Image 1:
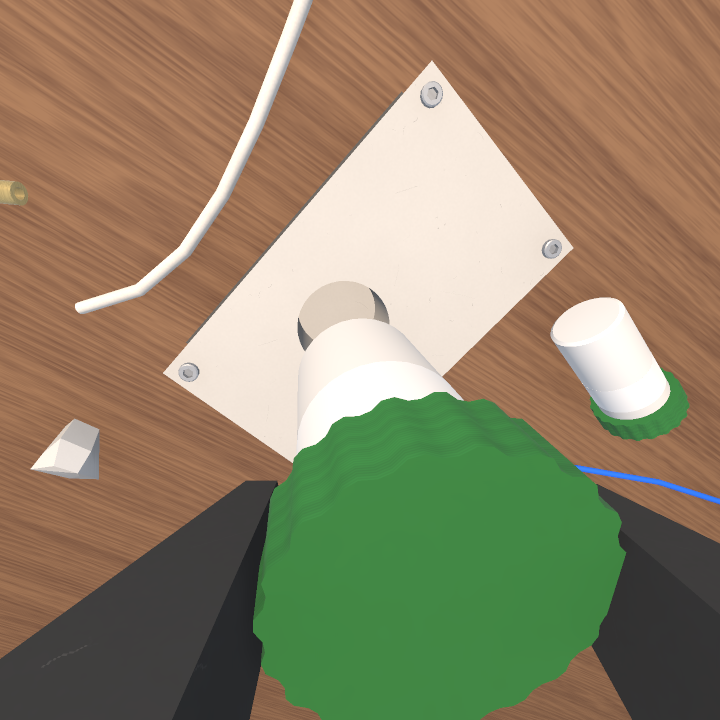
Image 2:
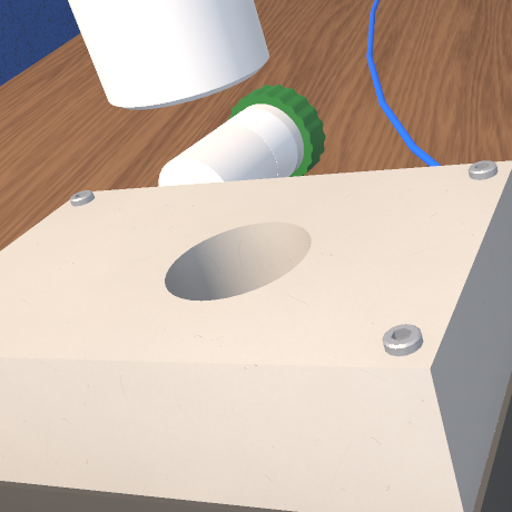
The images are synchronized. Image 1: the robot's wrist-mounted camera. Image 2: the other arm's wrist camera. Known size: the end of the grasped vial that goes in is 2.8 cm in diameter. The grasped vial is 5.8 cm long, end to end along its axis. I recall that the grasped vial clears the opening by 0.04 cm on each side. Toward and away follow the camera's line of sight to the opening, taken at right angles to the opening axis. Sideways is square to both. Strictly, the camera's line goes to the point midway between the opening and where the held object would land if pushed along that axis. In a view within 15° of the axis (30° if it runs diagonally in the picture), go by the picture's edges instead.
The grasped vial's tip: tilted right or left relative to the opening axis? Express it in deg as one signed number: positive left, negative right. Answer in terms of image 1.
0
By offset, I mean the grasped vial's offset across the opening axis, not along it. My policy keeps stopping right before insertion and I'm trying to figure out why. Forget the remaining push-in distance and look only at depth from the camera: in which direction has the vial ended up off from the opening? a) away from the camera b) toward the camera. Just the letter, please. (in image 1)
a
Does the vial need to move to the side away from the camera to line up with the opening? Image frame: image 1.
No
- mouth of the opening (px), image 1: (344, 327)
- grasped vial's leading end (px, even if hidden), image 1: (359, 376)
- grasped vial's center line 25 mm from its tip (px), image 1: (380, 432)
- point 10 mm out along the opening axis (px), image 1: (347, 336)
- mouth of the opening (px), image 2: (238, 258)
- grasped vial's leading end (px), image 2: (191, 81)
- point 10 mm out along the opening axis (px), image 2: (221, 212)
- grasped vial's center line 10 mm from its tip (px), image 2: (171, 23)
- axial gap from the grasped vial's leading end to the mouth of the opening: 34 mm
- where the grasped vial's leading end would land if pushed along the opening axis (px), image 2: (250, 253)
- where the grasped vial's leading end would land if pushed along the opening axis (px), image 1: (343, 335)
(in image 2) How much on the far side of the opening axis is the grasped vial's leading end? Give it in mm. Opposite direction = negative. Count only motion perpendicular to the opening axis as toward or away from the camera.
0
